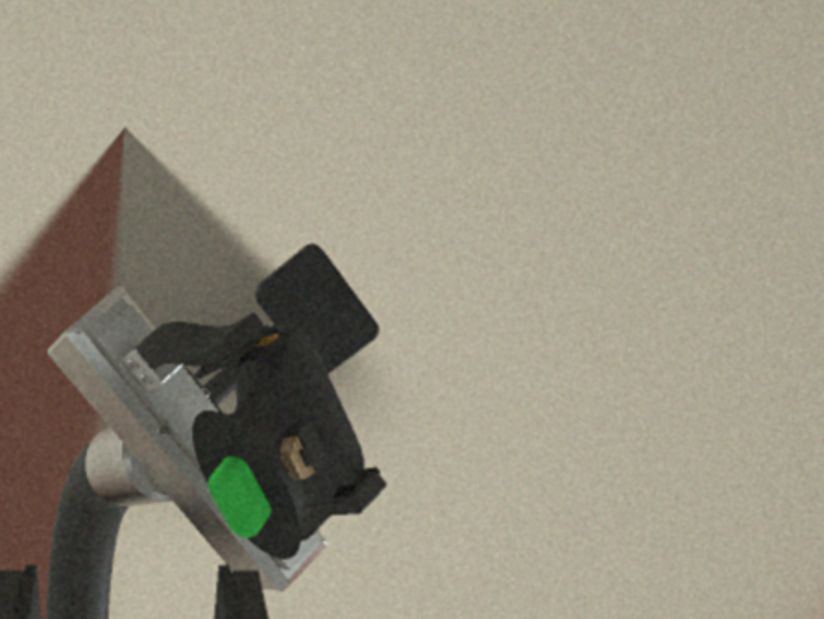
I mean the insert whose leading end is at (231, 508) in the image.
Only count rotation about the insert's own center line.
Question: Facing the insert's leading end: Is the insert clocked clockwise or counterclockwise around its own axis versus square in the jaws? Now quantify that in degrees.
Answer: 14° clockwise
